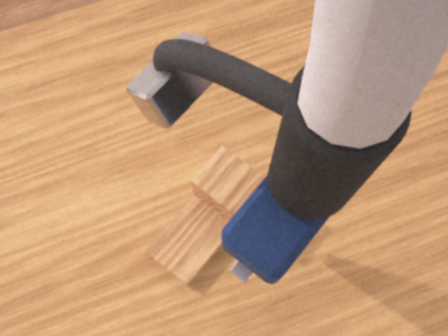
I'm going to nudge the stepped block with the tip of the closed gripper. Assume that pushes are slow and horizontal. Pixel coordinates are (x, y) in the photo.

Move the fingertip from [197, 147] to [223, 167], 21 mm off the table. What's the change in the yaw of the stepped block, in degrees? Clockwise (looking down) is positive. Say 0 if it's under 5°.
15
